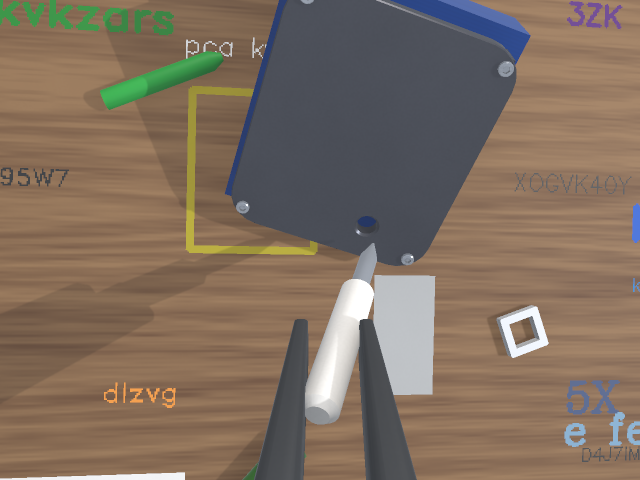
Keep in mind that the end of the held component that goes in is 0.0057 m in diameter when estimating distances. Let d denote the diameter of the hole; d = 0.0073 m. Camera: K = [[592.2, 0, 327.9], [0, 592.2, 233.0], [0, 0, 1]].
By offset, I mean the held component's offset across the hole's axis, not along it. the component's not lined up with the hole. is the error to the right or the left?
to the right

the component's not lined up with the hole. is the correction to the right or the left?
to the left

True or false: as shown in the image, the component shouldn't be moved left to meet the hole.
False

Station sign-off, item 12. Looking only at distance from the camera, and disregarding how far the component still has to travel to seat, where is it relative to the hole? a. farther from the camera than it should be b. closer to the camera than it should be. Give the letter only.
a

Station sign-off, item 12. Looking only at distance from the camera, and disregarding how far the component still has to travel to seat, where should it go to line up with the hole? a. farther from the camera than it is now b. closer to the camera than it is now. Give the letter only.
b

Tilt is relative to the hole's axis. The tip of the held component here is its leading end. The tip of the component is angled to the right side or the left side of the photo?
It is angled to the right side.

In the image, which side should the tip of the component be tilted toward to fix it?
Left

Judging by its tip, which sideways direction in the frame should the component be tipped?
Left
